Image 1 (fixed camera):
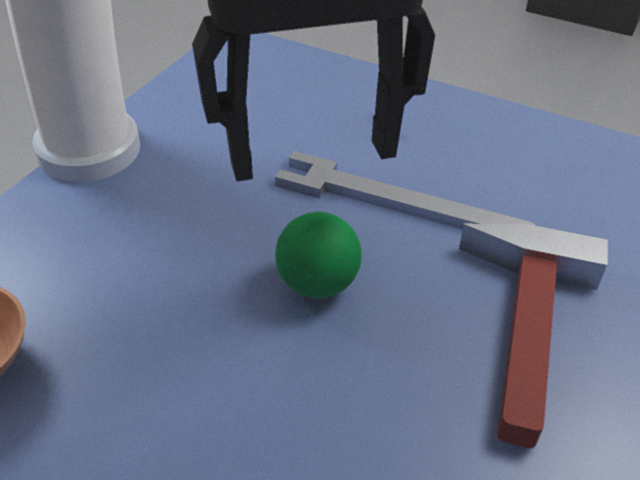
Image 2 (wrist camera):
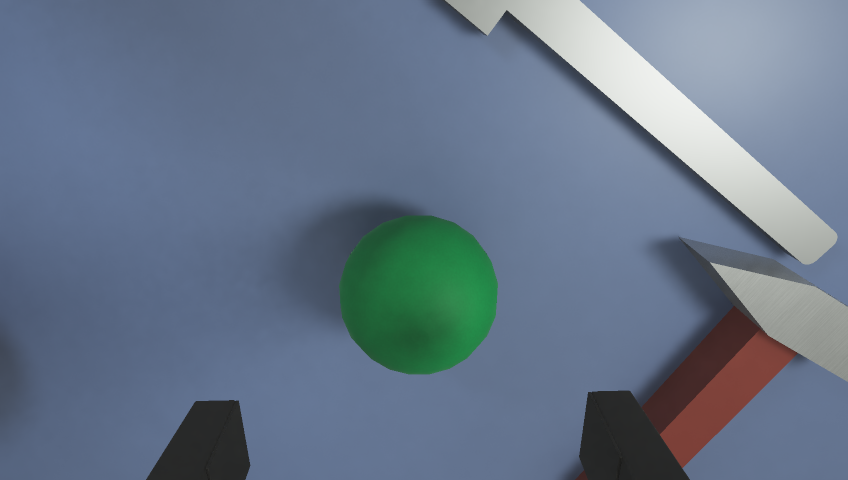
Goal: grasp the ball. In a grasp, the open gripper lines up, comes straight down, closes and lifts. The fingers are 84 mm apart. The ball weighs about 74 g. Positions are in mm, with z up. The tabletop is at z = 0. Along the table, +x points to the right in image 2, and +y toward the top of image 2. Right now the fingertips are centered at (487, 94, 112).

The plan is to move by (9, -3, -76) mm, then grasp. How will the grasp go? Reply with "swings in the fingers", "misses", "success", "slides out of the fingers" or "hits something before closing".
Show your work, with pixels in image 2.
Open fingertips: (326, 295) and (544, 291)
Their height above the table: 36 mm
Way in: clear.
The fingers overlap it by 26 mm from their tips.
Width at the pads: 59 mm
Once gripped, the pads press on it about 10° from head-on.
Weight: about 74 g
Center of mass: (418, 293), 3 mm horizontally from the middle of where it's gripped
The pads can hold that.
Answer: success

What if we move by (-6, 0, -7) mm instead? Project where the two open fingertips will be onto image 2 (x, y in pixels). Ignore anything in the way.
(227, 414) and (550, 406)

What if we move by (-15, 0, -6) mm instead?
(194, 418) and (520, 409)
